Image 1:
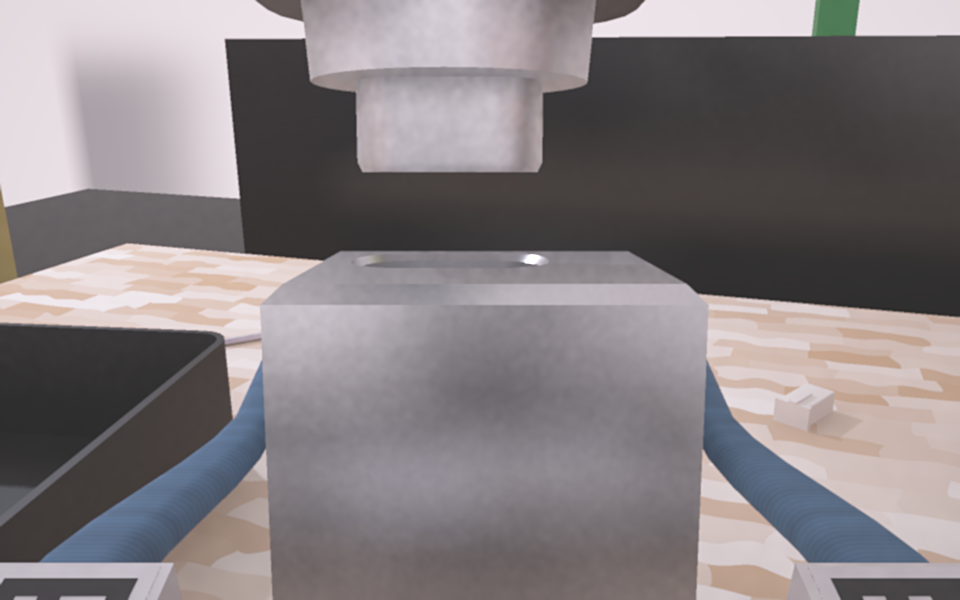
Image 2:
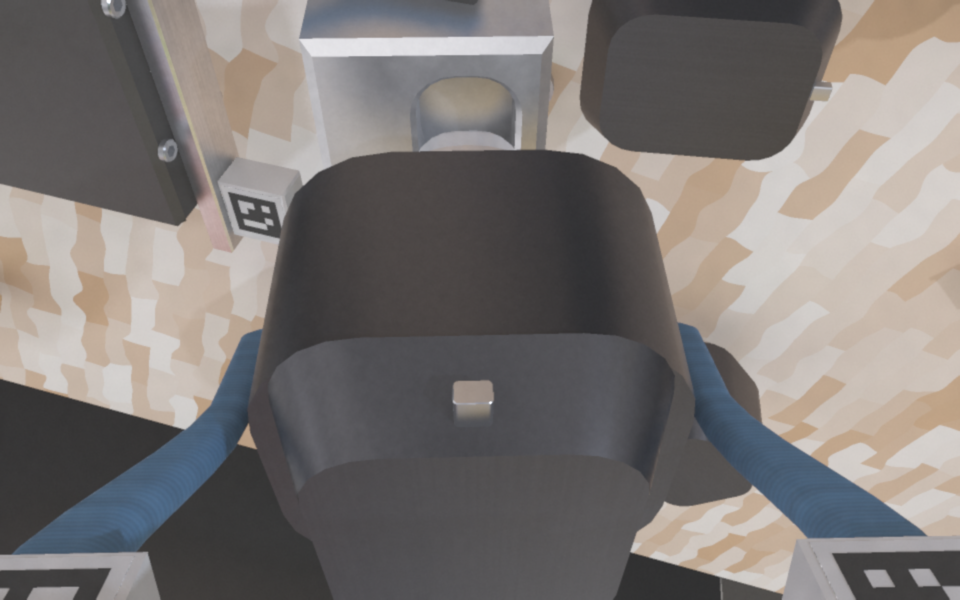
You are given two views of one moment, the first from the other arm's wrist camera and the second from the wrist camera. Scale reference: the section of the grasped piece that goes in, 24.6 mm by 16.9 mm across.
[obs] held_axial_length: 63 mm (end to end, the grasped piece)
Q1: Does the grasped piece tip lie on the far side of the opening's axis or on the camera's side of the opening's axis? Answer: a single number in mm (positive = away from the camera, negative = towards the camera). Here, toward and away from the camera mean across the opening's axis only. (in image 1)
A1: 0

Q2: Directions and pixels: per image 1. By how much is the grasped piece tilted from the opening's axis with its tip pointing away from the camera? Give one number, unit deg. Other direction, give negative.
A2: 0
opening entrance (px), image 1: (450, 260)
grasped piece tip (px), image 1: (450, 171)
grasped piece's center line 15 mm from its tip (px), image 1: (449, 57)
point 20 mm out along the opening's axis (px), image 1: (449, 112)
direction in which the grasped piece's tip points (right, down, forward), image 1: [0.00, 0.99, 0.15]
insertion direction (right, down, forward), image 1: [0.00, 0.99, 0.15]
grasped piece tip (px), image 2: (467, 187)
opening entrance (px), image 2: (466, 141)
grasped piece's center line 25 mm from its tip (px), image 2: (469, 302)
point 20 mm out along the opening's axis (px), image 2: (467, 220)
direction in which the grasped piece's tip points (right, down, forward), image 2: [-0.03, -0.76, 0.65]
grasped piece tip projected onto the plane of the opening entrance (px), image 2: (466, 141)
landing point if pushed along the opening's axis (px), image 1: (451, 260)

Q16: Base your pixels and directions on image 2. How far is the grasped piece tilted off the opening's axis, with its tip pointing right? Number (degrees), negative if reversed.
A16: 0

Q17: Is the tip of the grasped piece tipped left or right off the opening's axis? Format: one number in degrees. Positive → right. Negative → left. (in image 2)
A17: 0
